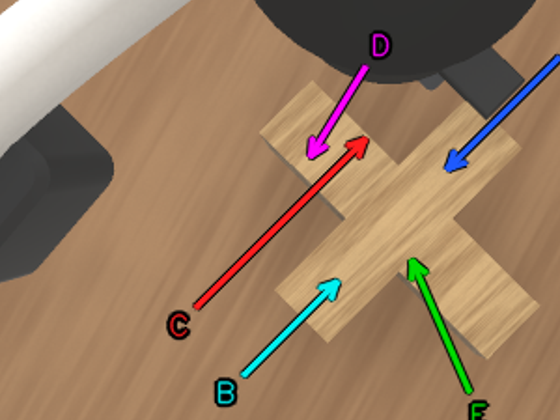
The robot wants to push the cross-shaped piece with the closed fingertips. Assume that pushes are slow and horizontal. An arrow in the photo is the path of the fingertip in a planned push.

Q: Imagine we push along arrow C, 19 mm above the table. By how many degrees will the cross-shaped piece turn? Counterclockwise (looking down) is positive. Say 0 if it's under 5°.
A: -29
